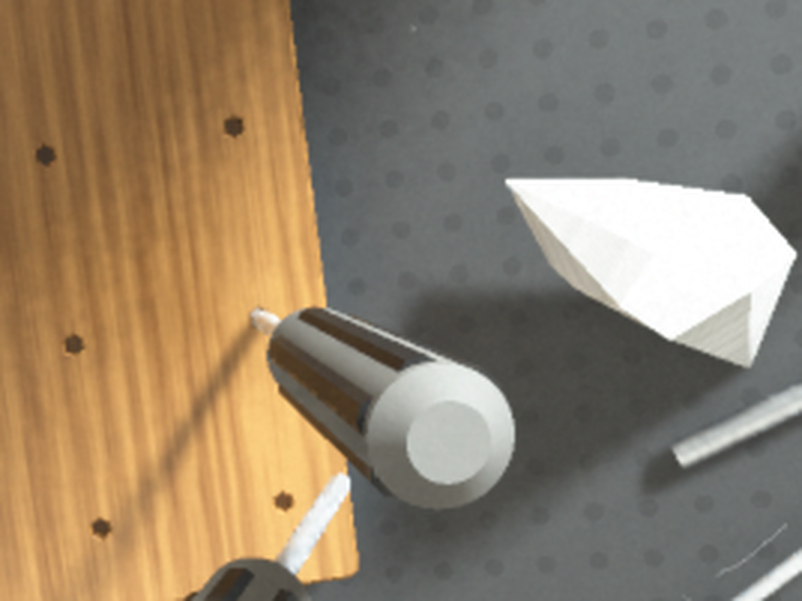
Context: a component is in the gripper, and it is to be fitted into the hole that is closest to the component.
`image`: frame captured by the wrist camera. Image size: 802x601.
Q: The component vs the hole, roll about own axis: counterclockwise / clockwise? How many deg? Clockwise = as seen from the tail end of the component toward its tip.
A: Can't tell exactly from this view: somewhere between 37.0° clockwise and 2.0° counterclockwise. A closer look or another angle would help.
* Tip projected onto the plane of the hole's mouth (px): (305, 444)
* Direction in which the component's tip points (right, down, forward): [0.32, -0.17, 0.93]
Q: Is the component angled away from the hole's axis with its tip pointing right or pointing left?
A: Right
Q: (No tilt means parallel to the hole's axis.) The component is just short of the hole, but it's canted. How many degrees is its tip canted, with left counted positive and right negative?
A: -18.3°
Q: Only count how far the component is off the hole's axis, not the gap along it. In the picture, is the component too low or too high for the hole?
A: It's too high in the picture.
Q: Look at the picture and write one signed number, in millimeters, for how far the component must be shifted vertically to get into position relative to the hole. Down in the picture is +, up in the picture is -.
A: +11.3 mm
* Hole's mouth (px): (283, 503)
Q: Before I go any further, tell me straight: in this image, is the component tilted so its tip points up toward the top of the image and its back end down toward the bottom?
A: Yes
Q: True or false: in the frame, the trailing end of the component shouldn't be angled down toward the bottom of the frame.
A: True
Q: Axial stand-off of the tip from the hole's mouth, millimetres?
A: Can't tell exactly from nearly end-on: about 15 to 43 mm. A side view would settle it.
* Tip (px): (340, 482)
